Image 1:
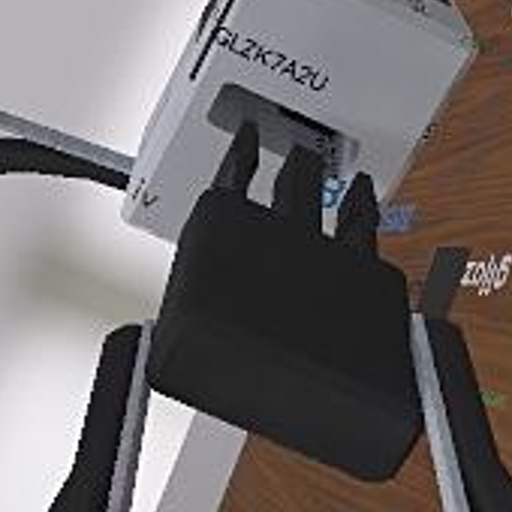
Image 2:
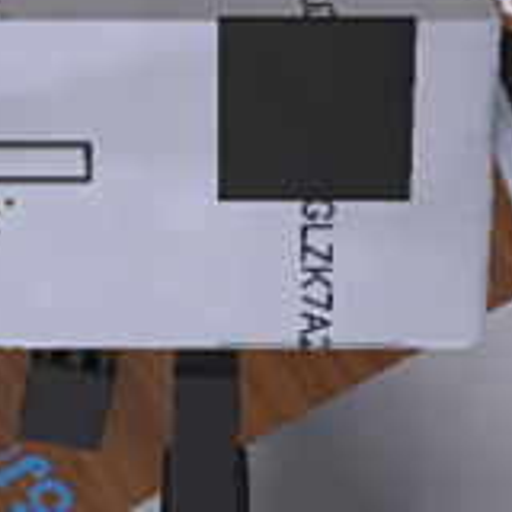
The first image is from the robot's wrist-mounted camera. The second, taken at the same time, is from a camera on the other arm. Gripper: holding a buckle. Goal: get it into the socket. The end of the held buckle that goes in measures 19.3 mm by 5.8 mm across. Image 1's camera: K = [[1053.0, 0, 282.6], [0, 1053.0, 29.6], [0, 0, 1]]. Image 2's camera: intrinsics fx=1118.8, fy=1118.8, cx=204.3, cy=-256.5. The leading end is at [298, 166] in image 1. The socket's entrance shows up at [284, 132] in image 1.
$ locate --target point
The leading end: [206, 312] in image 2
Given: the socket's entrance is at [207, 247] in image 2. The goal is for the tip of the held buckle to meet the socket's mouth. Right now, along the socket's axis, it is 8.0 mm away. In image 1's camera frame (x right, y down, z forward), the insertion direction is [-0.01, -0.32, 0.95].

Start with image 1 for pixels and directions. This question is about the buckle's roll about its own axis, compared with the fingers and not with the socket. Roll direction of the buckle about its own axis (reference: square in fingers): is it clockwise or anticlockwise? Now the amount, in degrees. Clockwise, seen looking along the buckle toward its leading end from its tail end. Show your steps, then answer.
Across its leading end, its midline runs from [234, 136] to [361, 195]
Square in the fingers, that would run from [227, 166] to [369, 166]
So it's rolled about 27° clockwise
Answer: clockwise, 27°

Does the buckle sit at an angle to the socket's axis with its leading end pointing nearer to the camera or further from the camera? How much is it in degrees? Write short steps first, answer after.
If it were straight, the buckle would be seen about 26° from end-on
It's seen about 26° from end-on
Its tail end leans 26 - 26 = 0°
Answer: 0°

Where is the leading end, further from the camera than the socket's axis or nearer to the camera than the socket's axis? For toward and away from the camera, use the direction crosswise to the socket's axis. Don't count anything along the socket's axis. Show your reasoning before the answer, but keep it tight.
Image 1: leading end at [298, 166], socket at [284, 132]
Image 2: leading end at [206, 312], socket at [207, 247]
Let g be the gap along the axis, d the offset away from image 1's camera, and s the offset to the right in image 1
s ≈ 1.6 mm
In image 1 it looks 4.2 mm out along the axis: 0.41 g + 0.91 d - 0.01 s = 4.2
In image 2 it looks 5.5 mm out along the axis: 0.82 g - 0.27 d - 0.5 s = 5.5
Solving: g = 8.0 mm, d = 1.0 mm
Answer: further
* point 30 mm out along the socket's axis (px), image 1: [287, 255]
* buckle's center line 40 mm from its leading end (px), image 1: [286, 368]
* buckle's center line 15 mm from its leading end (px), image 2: [205, 460]
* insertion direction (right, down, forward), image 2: [0.00, -0.98, -0.18]
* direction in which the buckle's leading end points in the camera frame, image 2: [0.01, -0.99, -0.13]
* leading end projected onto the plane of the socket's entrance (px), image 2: [206, 234]
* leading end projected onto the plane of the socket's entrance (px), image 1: [297, 138]

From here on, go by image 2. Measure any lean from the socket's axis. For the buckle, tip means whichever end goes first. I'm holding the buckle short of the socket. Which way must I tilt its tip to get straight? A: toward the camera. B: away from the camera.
A

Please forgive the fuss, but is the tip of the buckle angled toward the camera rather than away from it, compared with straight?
No
